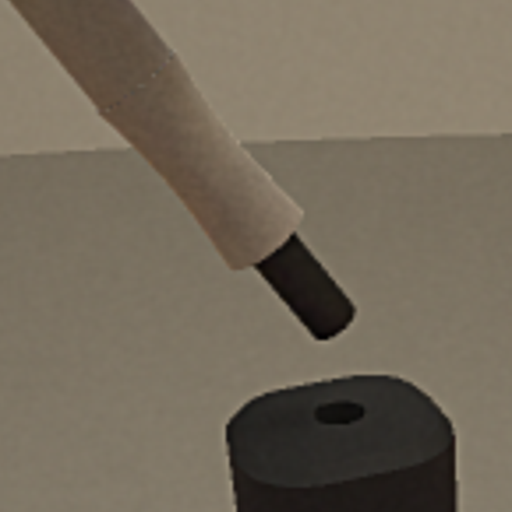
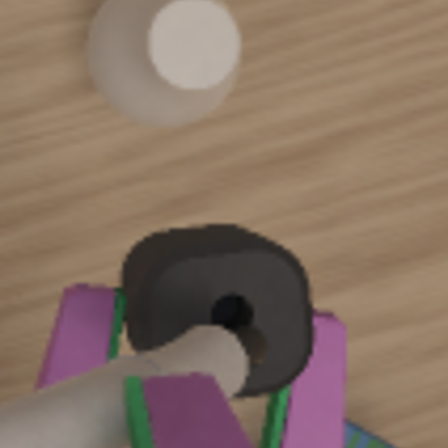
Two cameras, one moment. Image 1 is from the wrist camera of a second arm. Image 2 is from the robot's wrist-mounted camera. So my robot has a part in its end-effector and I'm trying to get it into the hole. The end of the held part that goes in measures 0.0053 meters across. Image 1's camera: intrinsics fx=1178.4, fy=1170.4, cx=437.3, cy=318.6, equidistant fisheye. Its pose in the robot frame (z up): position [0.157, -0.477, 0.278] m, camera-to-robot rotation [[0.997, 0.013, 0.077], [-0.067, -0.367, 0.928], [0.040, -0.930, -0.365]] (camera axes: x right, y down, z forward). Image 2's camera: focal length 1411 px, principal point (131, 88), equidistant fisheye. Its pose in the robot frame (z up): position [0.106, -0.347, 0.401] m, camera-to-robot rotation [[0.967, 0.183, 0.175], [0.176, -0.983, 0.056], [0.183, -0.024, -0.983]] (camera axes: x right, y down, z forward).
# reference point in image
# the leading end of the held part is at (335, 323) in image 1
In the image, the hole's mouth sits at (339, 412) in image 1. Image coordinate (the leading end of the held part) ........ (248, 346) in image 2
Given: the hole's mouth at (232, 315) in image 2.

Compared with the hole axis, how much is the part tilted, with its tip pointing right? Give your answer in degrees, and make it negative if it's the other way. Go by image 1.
+32

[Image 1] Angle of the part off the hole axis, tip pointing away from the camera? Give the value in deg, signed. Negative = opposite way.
+6

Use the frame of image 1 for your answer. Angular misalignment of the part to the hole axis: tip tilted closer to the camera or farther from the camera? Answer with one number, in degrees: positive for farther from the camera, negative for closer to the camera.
+6

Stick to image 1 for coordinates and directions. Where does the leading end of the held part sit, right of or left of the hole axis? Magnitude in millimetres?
right, 0.4 mm

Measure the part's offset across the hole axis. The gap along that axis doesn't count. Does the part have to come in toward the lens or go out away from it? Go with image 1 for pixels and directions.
out

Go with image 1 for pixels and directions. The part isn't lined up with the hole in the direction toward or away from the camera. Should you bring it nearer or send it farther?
Farther
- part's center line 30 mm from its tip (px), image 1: (150, 98)
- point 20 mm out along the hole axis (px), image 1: (324, 237)
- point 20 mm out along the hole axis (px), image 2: (260, 339)
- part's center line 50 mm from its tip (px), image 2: (47, 436)
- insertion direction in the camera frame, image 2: [-0.10, 0.01, 1.00]
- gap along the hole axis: 11.4 mm
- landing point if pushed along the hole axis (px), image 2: (233, 331)
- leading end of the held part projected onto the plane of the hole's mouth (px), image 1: (344, 421)
